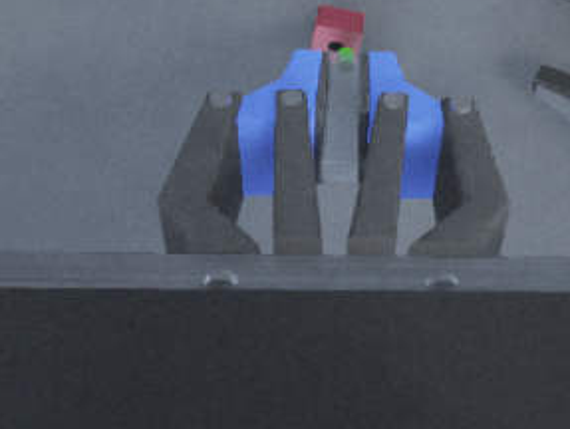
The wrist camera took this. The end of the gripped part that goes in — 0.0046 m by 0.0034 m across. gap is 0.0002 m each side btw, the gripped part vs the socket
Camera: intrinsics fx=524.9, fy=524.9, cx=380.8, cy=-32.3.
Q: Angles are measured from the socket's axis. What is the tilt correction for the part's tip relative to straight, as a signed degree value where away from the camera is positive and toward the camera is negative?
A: -12°

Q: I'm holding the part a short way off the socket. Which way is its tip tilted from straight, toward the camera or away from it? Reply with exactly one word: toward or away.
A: away

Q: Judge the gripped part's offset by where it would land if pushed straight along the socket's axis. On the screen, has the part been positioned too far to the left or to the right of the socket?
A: It has been positioned too far to the right.
